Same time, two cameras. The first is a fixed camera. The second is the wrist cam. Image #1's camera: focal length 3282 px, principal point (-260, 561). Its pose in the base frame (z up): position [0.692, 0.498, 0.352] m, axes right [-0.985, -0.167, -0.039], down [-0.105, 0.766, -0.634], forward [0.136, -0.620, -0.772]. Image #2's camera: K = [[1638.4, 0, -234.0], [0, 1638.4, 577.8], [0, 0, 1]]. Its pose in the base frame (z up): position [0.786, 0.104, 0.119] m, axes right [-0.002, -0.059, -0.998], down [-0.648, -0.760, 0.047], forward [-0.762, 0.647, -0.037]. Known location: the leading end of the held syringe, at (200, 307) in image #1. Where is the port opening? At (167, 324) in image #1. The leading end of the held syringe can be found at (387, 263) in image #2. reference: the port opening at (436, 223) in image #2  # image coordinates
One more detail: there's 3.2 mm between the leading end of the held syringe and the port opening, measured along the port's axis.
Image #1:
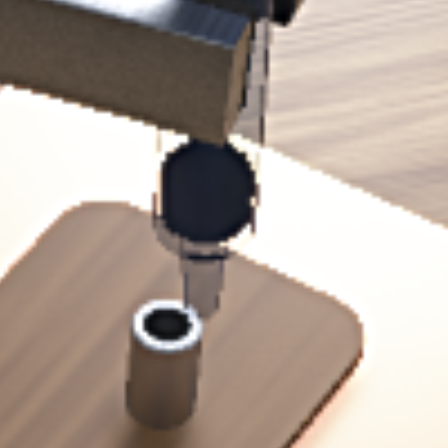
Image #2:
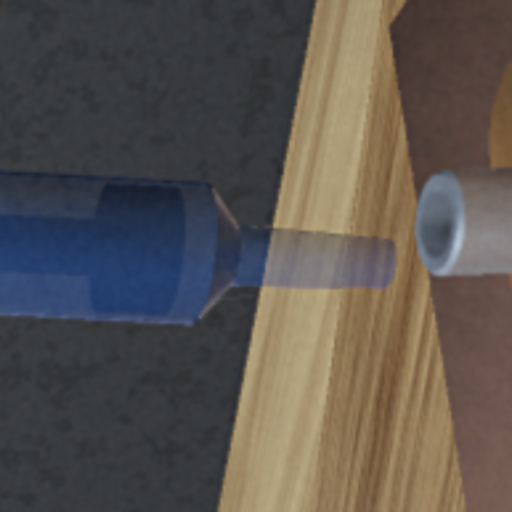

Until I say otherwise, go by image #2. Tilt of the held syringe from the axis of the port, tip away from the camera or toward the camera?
toward
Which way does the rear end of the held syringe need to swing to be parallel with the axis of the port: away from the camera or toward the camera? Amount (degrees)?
3.7° toward
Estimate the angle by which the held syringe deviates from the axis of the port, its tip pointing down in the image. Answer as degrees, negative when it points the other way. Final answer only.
5.3
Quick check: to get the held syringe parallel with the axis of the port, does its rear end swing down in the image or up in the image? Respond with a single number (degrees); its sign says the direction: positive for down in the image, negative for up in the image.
5.3
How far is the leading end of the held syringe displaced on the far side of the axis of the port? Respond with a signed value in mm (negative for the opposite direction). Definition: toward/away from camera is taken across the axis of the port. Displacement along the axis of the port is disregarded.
2
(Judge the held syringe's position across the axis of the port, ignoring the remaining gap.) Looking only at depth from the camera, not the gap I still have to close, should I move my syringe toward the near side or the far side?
Toward the near side.
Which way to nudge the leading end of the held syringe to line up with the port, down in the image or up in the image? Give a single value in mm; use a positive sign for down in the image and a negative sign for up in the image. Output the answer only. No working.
-3
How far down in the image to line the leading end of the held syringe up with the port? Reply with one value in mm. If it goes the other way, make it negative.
-3
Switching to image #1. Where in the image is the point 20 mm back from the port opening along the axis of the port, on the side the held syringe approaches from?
(177, 208)
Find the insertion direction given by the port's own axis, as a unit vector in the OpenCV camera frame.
[0.04, 0.63, 0.77]
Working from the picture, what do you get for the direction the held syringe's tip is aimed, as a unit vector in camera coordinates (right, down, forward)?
[0.09, 0.55, 0.83]
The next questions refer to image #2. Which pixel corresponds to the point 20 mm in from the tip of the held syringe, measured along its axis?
(158, 251)
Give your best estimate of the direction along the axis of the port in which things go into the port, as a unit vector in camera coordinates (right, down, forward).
[1.00, -0.05, 0.04]
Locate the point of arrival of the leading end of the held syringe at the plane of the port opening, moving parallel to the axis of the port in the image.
(423, 262)
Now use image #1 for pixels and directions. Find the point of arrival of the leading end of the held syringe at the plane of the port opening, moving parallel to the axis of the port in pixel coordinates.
(199, 325)
